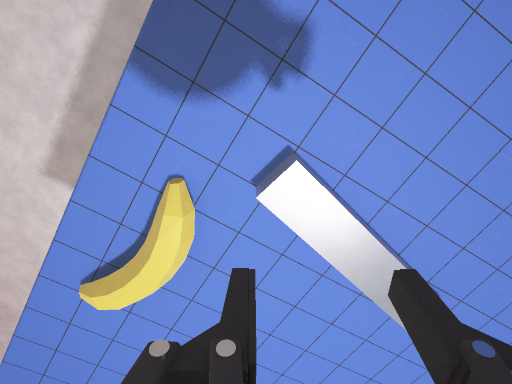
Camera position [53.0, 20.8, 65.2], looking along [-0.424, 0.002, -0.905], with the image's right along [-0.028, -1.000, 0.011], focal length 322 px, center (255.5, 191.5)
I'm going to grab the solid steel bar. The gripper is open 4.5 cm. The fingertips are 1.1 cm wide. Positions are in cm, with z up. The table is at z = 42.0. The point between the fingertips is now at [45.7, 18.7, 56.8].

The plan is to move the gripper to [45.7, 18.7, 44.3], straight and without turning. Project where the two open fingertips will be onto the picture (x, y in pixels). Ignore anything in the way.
[253, 157] and [319, 158]

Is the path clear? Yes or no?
Yes

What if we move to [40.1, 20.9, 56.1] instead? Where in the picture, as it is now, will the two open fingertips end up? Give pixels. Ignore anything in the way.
[206, 377] and [312, 378]

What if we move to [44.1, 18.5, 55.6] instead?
[260, 293] and [376, 293]

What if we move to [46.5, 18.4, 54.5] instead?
[260, 225] and [377, 226]

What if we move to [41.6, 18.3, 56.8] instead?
[267, 364] and [384, 364]

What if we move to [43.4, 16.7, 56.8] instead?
[311, 330] and [434, 330]

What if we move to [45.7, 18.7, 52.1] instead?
[254, 212] and [351, 213]

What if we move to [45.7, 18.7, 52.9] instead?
[254, 221] and [356, 222]
